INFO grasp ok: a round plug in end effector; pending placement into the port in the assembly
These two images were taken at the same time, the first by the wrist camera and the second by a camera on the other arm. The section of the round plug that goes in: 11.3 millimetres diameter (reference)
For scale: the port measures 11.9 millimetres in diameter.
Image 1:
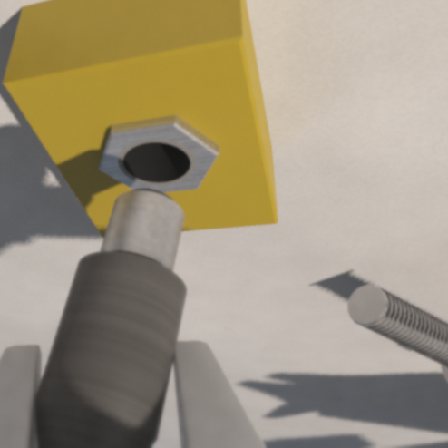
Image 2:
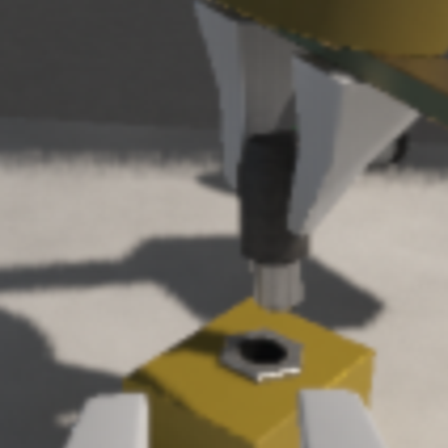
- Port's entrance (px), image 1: (156, 163)
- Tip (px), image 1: (151, 202)
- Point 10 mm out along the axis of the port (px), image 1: (153, 211)
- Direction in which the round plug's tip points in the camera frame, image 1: [0.28, -0.80, 0.52]
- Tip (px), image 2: (278, 305)
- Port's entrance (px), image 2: (262, 351)
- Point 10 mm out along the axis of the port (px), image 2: (265, 315)
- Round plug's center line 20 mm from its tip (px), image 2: (274, 226)
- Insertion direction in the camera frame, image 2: [-0.03, 0.94, 0.35]
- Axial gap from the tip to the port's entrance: 11 mm
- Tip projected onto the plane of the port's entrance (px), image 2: (275, 345)
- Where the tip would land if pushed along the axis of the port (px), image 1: (154, 148)
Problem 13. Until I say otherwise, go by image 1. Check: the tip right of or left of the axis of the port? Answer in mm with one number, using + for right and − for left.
-1
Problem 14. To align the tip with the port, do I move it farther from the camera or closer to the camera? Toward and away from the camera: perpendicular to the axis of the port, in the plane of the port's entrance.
Farther
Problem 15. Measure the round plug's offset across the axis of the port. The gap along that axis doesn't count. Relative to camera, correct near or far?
Far
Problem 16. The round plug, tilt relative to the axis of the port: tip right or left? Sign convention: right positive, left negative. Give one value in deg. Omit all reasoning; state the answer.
9
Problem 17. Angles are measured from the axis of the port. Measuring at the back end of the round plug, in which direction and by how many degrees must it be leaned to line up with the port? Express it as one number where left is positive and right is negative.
-9°
